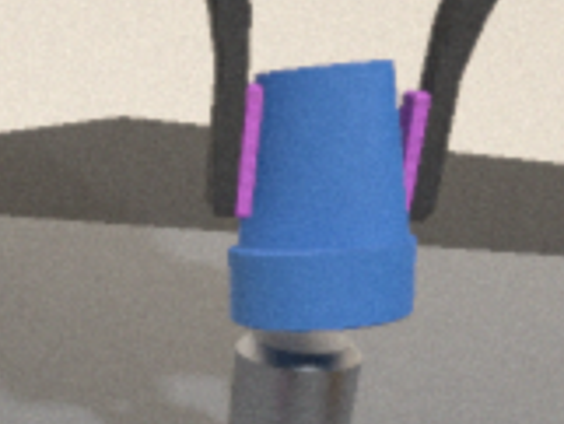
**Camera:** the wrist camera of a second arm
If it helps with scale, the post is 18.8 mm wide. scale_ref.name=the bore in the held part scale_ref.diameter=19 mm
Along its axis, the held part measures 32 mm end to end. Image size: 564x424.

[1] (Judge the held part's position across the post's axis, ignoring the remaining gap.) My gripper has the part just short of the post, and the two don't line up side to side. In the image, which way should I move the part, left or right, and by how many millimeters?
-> Left, 2.3 mm

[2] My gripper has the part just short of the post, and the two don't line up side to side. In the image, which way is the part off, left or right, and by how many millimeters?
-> Right, 2.3 mm

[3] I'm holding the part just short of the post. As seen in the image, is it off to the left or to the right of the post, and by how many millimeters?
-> To the right, 2.3 mm

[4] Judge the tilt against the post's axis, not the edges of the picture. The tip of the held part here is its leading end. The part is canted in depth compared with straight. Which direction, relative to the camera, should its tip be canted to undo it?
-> Away from the camera

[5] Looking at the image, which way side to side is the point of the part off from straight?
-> Right

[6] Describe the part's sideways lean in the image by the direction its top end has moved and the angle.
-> Left, 8°

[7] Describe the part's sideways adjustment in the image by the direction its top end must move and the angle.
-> Right, 8°
